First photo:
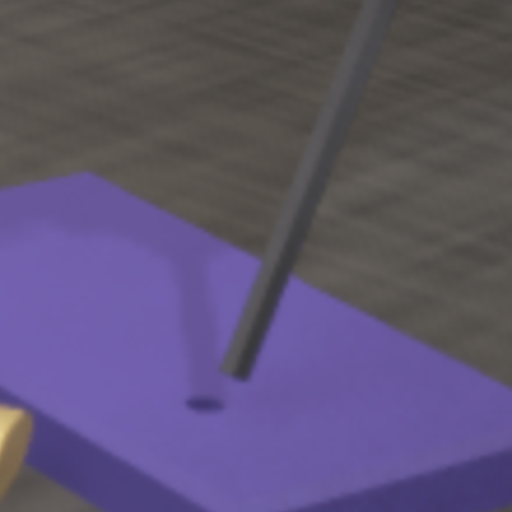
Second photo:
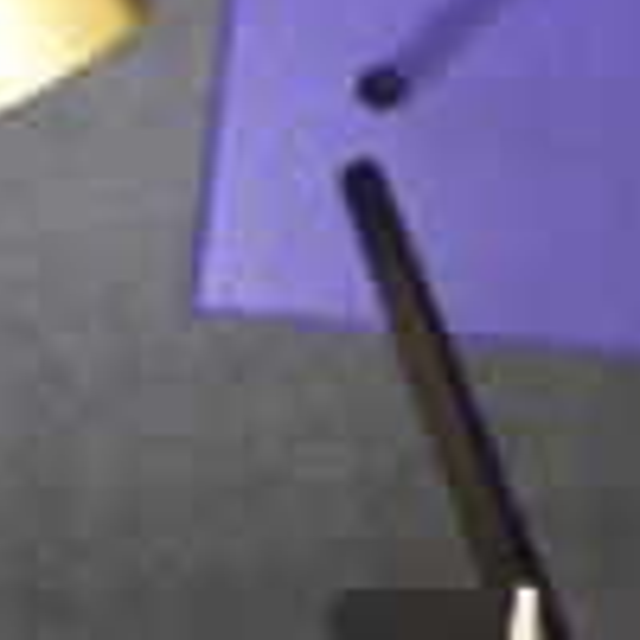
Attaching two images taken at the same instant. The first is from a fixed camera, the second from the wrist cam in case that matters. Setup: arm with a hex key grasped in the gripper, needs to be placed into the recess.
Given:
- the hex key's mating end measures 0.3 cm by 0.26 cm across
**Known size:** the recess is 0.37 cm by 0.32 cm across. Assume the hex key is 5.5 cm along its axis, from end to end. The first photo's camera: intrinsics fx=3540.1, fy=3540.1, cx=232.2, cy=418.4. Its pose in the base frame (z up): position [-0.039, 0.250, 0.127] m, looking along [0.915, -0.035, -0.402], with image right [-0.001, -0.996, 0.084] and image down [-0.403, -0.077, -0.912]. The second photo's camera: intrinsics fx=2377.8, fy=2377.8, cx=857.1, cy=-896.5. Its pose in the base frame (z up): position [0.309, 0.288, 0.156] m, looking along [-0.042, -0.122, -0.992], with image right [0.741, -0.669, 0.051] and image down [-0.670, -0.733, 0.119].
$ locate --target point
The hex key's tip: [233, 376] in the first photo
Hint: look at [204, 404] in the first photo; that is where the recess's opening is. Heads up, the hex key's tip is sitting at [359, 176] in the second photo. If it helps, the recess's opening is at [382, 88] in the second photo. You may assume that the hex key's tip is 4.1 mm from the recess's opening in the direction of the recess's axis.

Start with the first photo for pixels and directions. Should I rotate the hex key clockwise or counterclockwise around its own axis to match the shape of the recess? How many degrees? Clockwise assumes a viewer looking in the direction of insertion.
Hard to tell from this view: probably between 30° clockwise and 4° counterclockwise. I'd look again from closer, or from another side.
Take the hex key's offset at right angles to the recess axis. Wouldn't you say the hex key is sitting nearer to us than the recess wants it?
Yes
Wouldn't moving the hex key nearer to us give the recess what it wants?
No
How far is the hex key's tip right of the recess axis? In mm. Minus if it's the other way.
2.2
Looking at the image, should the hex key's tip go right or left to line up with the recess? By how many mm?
Left, 2.2 mm
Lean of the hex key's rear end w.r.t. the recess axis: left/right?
Right
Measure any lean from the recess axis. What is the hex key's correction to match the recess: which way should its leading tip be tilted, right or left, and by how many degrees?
Right, 16 degrees
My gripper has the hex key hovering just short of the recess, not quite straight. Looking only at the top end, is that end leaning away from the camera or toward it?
Away from the camera.
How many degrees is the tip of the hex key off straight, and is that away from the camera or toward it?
14°, toward the camera
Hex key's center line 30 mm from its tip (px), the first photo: [365, 40]
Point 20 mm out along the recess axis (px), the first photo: [224, 183]
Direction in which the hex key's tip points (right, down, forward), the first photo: [-0.36, 0.92, 0.15]
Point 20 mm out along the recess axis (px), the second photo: [330, 272]
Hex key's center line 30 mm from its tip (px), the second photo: [484, 501]
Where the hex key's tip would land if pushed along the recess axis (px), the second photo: [369, 140]
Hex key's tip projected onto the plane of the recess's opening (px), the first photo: [229, 421]
